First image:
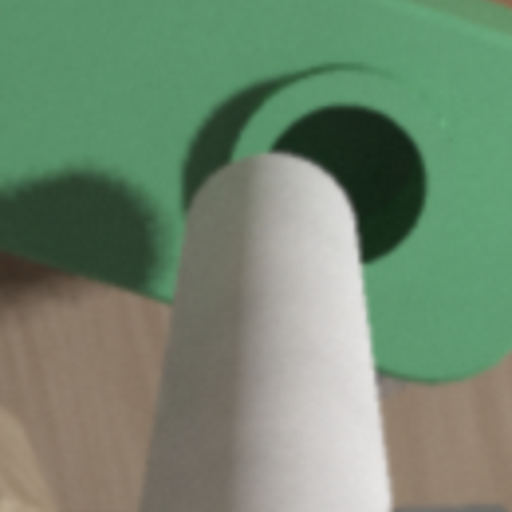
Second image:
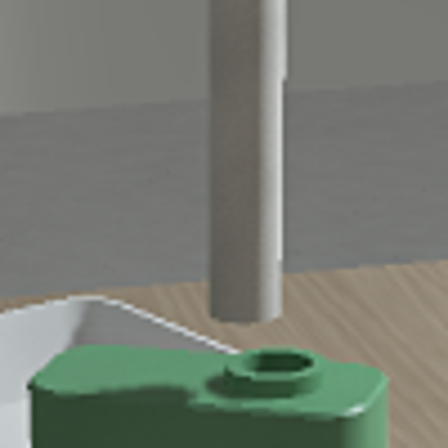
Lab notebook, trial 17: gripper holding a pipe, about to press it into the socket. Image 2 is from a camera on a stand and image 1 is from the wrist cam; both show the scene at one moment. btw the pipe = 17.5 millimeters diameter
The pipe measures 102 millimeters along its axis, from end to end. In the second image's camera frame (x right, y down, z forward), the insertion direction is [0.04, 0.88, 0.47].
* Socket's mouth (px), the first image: [343, 187]
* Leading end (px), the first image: [269, 238]
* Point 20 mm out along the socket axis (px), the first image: [347, 232]
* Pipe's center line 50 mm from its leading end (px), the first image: [267, 396]
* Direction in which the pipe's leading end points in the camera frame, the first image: [0.04, -0.37, 0.93]
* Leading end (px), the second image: [244, 312]
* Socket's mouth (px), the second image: [275, 362]
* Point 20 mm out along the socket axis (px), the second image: [275, 282]
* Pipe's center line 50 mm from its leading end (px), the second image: [245, 103]
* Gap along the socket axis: 14 mm
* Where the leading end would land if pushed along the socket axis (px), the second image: [244, 366]
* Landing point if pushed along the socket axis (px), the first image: [271, 207]
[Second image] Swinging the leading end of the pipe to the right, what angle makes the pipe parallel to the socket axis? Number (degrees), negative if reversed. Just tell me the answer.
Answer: 1
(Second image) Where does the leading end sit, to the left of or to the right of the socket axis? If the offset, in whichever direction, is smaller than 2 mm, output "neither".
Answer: Left
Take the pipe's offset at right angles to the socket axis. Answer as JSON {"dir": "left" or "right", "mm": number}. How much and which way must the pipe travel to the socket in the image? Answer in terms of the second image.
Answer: {"dir": "right", "mm": 8}
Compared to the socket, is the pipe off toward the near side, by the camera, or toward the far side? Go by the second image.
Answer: Toward the near side, 3 mm.
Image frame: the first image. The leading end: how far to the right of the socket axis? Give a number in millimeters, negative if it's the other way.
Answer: -8
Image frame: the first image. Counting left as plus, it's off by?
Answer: 8 mm
